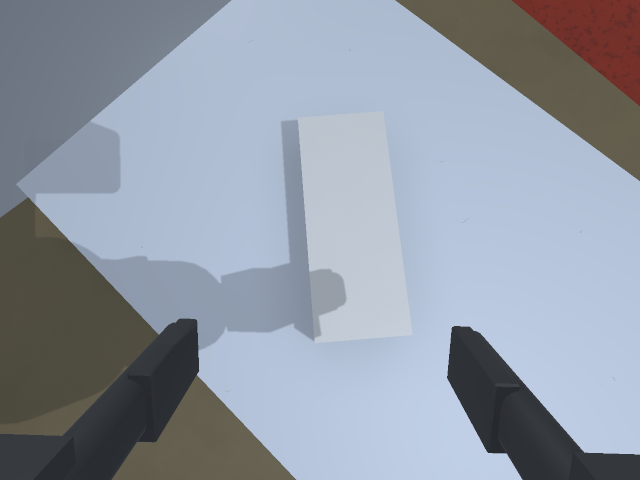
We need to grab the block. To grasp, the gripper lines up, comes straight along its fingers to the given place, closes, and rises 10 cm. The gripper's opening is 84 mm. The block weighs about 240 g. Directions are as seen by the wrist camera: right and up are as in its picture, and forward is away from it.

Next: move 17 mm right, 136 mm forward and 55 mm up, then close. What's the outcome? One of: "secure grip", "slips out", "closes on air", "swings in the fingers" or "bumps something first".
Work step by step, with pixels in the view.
Open fingertips: [284, 210] and [409, 213]
Their height above the table: 12 mm
Way in: clear.
The fingers overlap it by 26 mm from their tips.
Width at the pads: 58 mm
Once gripped, the pads press on it about 5° from head-on.
Weight: about 240 g
Center of mass: [349, 226]
The pads can hold that.
Answer: secure grip

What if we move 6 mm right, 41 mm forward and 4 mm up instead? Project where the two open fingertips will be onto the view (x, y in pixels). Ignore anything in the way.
[241, 312] and [433, 317]

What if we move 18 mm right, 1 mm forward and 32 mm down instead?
[252, 440] and [501, 448]

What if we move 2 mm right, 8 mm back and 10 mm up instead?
[198, 321] and [465, 329]

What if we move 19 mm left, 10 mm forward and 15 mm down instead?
[153, 381] and [386, 388]

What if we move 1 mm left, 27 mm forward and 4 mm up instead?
[215, 318] and [424, 324]

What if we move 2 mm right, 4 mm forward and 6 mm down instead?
[208, 360] and [450, 367]

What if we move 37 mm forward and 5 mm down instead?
[224, 334] and [421, 340]
